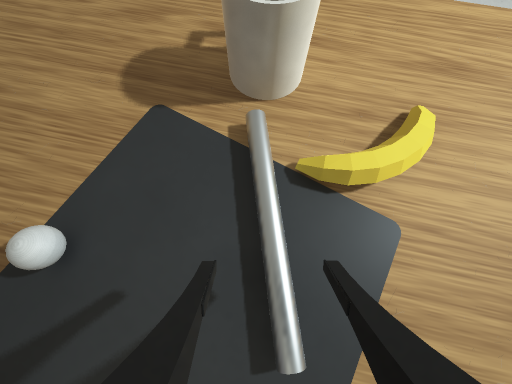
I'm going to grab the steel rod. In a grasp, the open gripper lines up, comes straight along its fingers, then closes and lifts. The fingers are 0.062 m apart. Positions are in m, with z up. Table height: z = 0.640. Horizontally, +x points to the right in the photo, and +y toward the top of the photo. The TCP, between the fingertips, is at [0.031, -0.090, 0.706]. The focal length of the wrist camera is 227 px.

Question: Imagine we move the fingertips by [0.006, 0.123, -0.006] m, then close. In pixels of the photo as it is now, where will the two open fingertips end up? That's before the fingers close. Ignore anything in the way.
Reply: [234, 102] and [312, 103]

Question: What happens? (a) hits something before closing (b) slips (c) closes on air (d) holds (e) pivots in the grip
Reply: c

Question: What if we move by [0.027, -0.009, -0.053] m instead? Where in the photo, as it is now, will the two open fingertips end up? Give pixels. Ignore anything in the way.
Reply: [260, 280] and [338, 280]

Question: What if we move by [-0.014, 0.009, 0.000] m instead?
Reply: [194, 249] and [298, 248]

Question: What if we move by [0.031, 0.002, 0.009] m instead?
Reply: [270, 259] and [383, 259]

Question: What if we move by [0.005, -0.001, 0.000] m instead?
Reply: [225, 267] and [332, 266]

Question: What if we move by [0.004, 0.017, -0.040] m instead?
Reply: [230, 244] and [310, 243]

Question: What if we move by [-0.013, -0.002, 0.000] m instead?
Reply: [194, 267] and [301, 267]

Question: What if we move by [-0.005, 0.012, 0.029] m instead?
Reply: [199, 236] and [328, 236]

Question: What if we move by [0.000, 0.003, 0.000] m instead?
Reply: [216, 258] and [322, 258]
